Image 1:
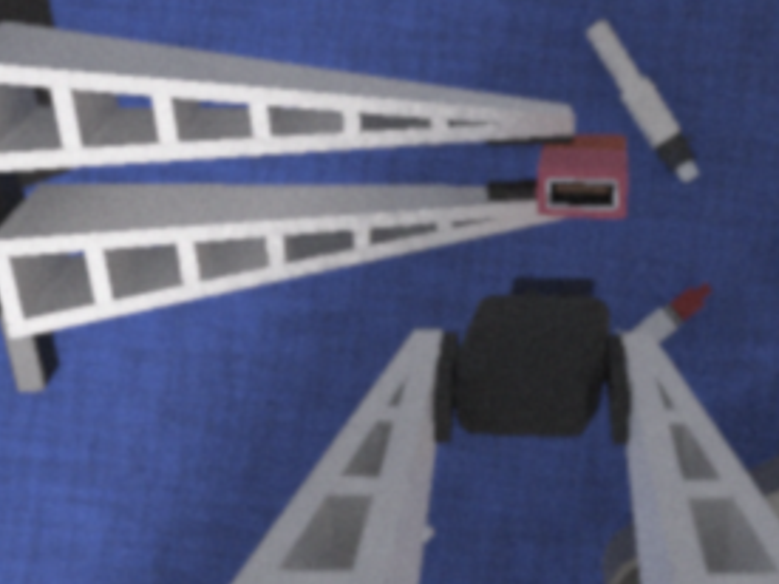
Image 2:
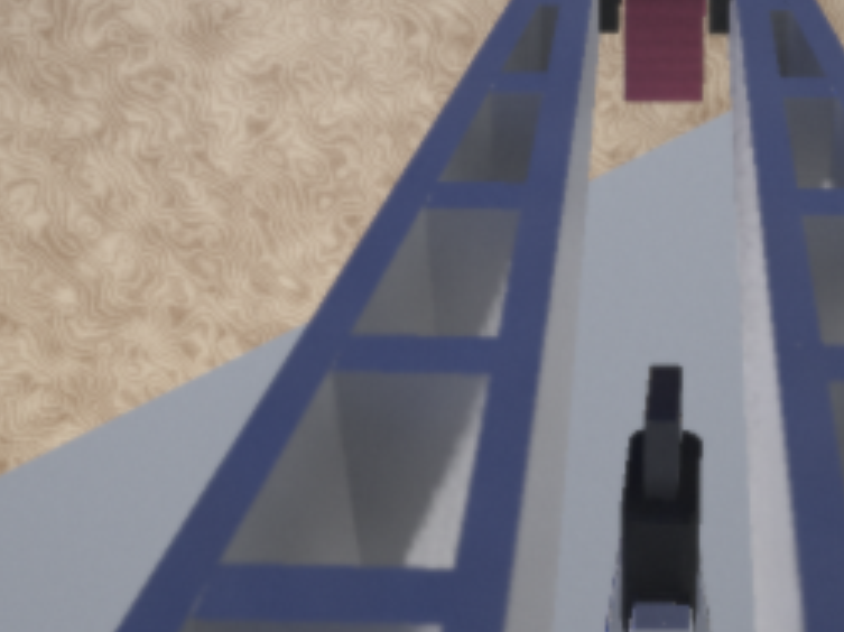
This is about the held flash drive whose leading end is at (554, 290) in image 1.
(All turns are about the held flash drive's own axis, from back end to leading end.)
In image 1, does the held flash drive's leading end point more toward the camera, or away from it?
Away
